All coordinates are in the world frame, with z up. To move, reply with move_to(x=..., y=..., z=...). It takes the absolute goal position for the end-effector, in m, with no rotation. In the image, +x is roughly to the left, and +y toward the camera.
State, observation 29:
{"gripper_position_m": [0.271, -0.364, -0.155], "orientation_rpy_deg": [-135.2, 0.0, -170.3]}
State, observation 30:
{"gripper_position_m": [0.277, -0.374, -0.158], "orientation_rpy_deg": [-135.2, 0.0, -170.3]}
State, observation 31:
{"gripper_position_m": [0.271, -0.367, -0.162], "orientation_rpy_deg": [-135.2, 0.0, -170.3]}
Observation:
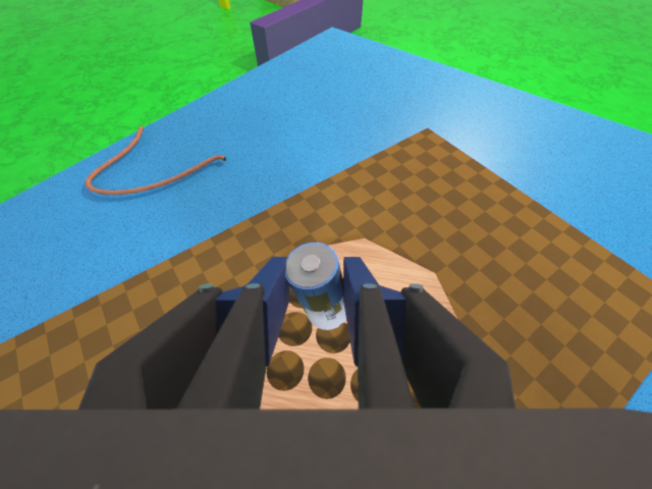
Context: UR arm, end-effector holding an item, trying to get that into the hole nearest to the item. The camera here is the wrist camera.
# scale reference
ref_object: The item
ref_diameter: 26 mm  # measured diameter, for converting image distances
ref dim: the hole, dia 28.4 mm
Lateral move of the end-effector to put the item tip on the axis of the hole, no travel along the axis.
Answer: move_to(x=0.267, y=-0.371, z=-0.162)

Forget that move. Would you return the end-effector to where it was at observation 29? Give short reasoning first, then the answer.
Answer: Now at [0.271, -0.367, -0.162]
Move by [0.000, 0.003, 0.007]
x: 0.271 + 0.000 = 0.271
y: -0.367 + 0.003 = -0.364
z: -0.162 + 0.007 = -0.155
Answer: move_to(x=0.271, y=-0.364, z=-0.155)

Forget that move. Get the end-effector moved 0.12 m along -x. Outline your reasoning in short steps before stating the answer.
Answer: Now at [0.271, -0.367, -0.162]
Move by [-0.120, 0.000, 0.000]
x: 0.271 - 0.120 = 0.151
y: -0.367 + 0.000 = -0.367
z: -0.162 + 0.000 = -0.162
Answer: move_to(x=0.151, y=-0.367, z=-0.162)
